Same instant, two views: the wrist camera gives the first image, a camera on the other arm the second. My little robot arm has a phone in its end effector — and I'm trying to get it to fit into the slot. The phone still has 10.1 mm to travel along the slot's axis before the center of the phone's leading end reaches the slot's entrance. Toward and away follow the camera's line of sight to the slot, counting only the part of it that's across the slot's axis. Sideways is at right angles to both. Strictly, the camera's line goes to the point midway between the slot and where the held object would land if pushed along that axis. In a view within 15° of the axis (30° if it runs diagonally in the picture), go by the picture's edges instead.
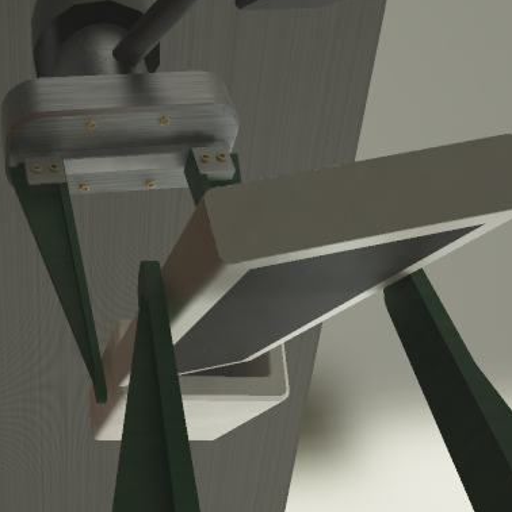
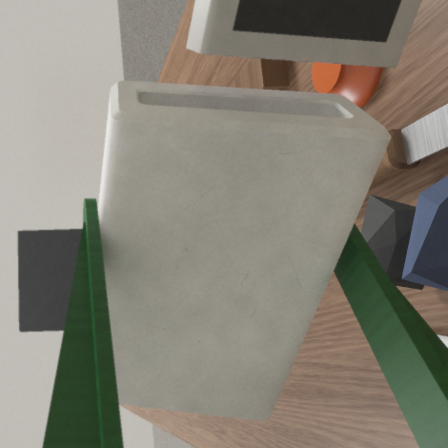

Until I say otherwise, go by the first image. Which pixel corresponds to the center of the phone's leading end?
(182, 357)
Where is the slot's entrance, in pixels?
(201, 359)
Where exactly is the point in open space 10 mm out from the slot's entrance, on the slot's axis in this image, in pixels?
(209, 351)
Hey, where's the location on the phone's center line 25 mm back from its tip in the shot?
(198, 343)
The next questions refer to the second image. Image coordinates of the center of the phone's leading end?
(289, 57)
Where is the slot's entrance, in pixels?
(239, 102)
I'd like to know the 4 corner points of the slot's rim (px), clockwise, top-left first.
(138, 88), (333, 101), (353, 117), (140, 103)
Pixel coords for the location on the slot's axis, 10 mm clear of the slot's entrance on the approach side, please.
(250, 58)
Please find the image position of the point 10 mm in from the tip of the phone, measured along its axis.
(303, 9)
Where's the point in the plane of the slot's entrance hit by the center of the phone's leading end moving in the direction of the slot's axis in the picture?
(276, 102)
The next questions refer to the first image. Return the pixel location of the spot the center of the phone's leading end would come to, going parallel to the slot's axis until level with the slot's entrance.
(175, 364)
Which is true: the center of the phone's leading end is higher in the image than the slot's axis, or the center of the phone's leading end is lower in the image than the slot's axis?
Lower
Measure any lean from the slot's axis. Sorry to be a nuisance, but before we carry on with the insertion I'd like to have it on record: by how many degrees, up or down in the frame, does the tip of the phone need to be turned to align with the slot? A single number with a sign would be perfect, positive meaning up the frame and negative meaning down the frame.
-6°
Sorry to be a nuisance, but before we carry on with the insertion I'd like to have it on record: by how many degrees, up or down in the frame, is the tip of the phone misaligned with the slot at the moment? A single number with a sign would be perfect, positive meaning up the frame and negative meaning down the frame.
+6°
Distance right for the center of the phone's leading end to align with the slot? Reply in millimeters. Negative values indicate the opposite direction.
+9.1
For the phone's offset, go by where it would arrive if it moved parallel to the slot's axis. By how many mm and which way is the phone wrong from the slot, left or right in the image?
9.1 mm left
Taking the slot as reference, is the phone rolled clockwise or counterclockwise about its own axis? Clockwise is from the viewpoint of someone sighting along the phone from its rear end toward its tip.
Counterclockwise
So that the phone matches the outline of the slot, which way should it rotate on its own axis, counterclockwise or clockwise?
Clockwise
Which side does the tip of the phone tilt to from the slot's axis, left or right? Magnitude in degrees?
2° right
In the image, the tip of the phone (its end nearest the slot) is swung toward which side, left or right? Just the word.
right
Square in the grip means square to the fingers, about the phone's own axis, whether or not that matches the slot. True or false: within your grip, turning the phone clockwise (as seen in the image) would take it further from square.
False
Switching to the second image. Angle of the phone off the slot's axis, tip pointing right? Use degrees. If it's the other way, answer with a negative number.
0
